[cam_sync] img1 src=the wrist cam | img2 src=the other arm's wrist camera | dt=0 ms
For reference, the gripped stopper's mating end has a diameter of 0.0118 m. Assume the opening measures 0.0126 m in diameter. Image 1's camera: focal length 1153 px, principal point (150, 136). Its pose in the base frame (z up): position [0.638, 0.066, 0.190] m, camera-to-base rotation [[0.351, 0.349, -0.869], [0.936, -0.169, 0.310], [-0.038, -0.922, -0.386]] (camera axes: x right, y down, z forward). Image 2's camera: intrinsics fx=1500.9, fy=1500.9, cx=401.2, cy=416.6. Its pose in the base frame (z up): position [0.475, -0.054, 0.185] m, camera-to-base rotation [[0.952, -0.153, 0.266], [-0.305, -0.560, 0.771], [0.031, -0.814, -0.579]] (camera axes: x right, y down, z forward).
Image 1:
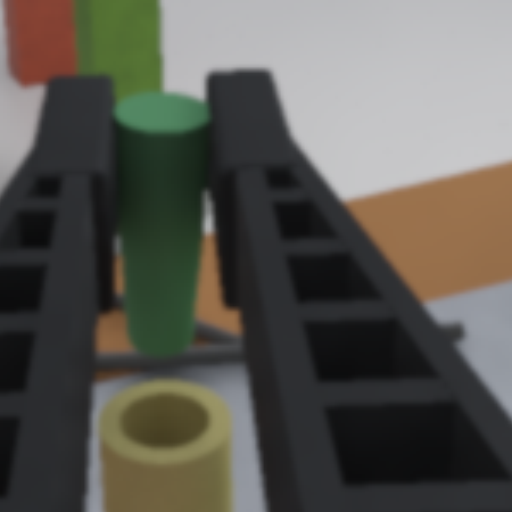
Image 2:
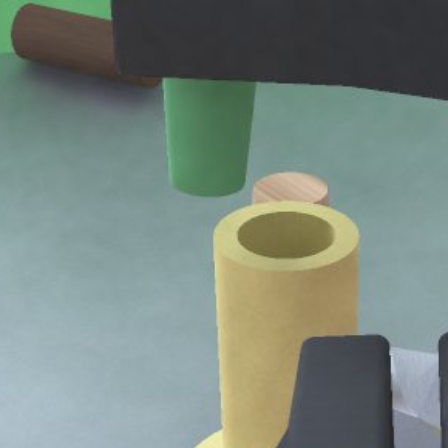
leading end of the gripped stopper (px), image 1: (160, 336)
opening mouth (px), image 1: (164, 419)
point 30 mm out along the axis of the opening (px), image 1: (156, 224)
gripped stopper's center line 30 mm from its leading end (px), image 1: (162, 148)
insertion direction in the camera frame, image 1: [0.04, 0.92, 0.39]
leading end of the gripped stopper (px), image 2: (207, 181)
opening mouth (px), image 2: (286, 234)
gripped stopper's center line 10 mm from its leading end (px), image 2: (209, 105)
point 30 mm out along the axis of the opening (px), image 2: (282, 5)
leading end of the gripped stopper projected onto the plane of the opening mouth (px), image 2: (209, 231)
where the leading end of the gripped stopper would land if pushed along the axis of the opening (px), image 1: (161, 378)
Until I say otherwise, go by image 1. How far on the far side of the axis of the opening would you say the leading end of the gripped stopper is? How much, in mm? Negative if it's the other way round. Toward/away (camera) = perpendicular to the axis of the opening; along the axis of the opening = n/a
9.7
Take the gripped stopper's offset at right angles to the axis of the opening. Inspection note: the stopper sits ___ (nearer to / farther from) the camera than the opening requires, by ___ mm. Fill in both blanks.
Farther from, 9.7 mm
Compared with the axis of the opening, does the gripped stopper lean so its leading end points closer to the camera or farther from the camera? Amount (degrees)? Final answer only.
farther, 3.4 degrees
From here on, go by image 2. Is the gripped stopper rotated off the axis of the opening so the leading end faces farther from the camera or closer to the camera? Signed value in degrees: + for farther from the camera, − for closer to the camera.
-2.1
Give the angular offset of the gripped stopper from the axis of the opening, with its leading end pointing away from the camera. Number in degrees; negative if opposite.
-2.1
